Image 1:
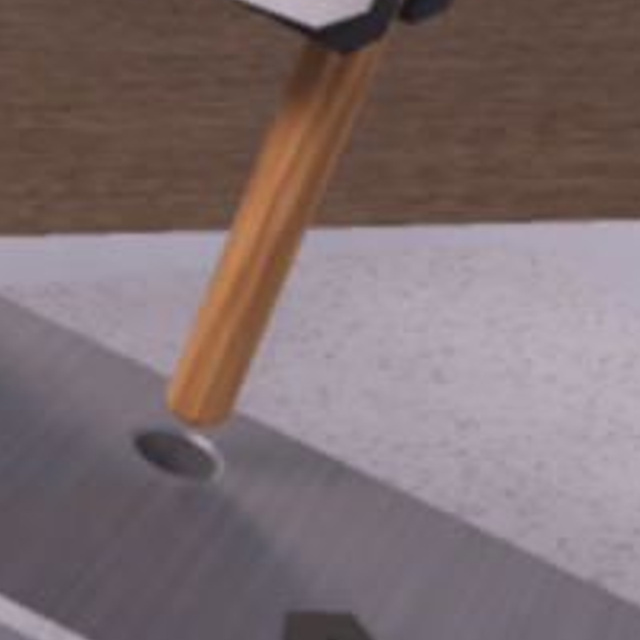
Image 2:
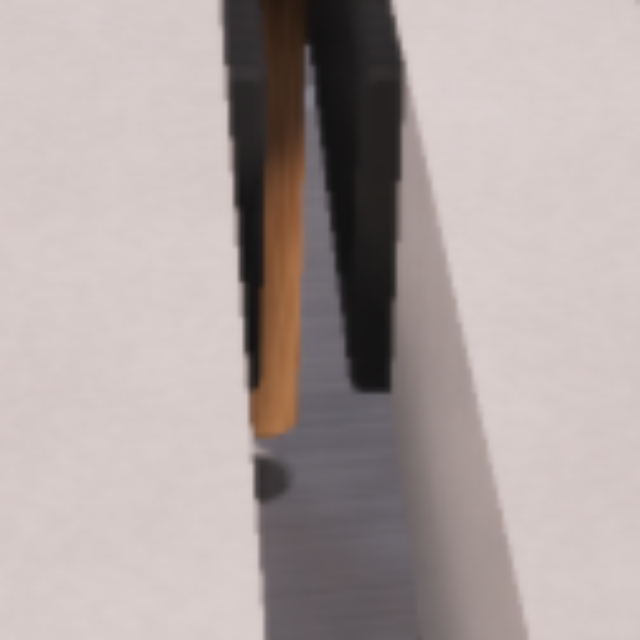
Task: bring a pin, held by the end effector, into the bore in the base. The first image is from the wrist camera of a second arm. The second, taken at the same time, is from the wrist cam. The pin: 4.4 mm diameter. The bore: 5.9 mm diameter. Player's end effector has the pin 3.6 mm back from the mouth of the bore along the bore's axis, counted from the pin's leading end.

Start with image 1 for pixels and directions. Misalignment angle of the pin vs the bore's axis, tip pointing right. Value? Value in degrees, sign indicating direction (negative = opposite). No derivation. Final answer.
0
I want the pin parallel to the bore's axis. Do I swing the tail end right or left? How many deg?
0°
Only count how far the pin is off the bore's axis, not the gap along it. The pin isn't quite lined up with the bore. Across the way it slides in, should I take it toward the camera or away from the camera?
away
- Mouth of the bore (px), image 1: (178, 451)
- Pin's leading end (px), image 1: (193, 414)
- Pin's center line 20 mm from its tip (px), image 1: (304, 140)
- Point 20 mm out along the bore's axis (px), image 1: (285, 185)
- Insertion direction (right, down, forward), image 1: [-0.32, 0.79, 0.53]
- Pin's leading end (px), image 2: (263, 425)
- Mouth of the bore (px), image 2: (243, 474)
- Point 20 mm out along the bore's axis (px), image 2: (248, 215)
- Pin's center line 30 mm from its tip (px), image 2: (272, 22)
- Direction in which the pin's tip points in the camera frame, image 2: [0.00, 0.92, 0.40]
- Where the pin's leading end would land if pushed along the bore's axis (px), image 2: (262, 470)
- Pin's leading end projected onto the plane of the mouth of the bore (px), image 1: (175, 460)
